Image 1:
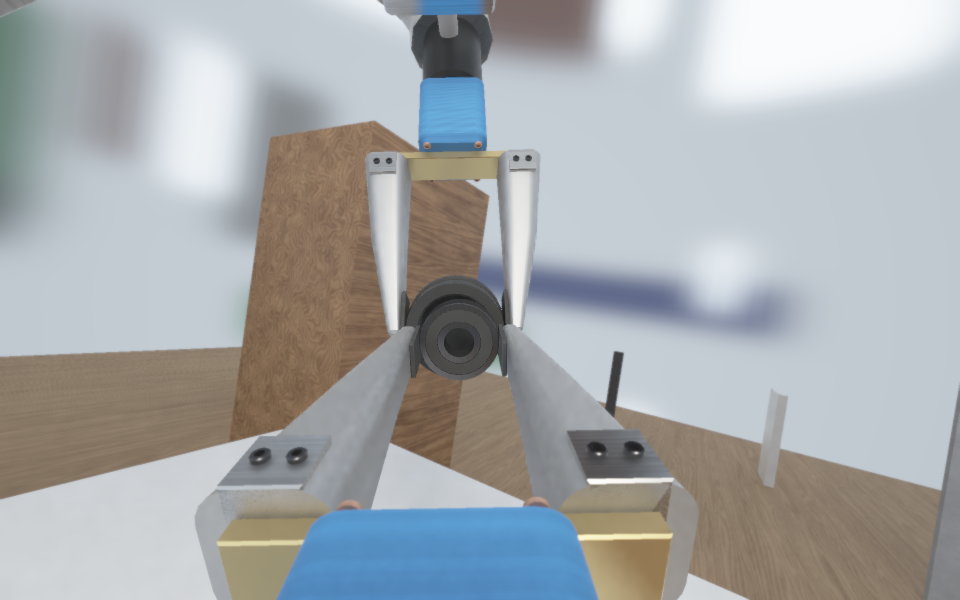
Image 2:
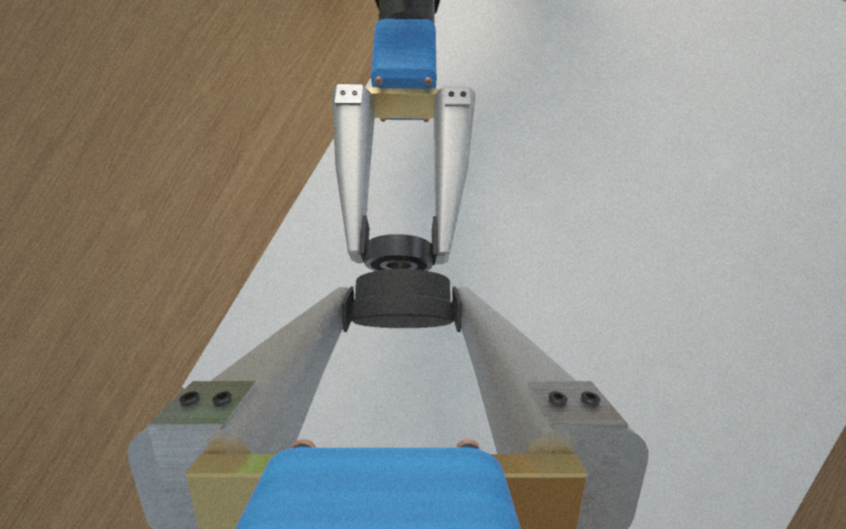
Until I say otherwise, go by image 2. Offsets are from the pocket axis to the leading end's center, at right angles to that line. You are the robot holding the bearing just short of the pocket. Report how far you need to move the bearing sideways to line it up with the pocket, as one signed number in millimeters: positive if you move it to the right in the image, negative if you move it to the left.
+3 mm

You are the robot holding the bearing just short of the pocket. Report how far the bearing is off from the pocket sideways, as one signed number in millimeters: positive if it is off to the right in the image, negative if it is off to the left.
-3 mm

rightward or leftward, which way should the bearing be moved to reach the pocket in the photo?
rightward
